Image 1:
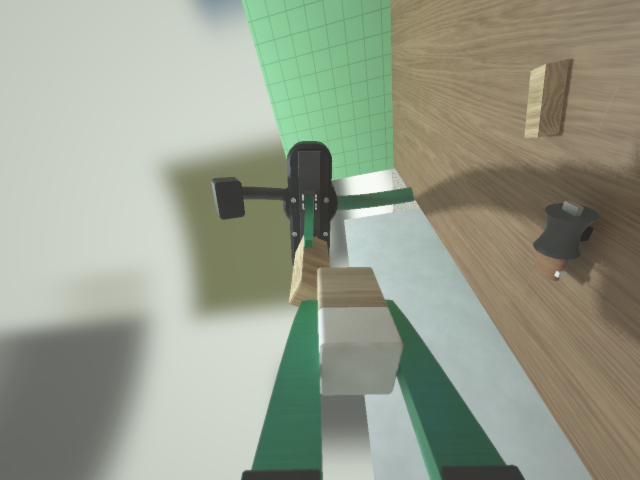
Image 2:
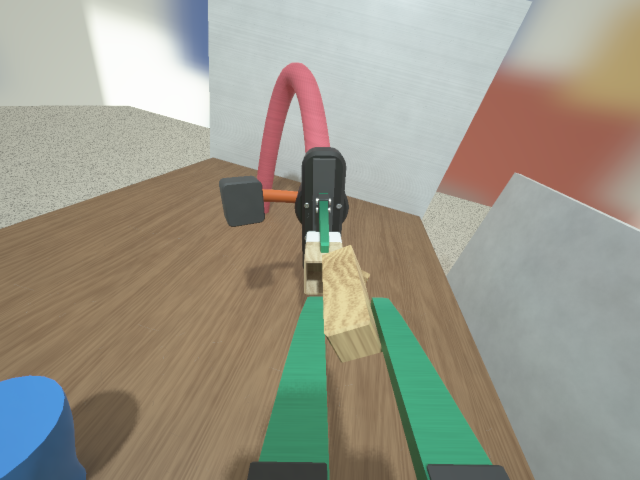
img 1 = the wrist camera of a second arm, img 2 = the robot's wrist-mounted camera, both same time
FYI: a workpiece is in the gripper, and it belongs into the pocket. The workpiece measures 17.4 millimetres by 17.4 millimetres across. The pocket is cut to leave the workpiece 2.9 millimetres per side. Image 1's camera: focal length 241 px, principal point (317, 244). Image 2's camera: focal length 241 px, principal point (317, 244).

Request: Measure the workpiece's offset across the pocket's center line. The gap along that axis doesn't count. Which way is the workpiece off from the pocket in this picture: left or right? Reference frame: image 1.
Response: left
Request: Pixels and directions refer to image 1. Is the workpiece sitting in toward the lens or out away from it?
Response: out
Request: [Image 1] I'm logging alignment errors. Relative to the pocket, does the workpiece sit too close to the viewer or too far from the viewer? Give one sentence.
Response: It sits too far from the viewer.
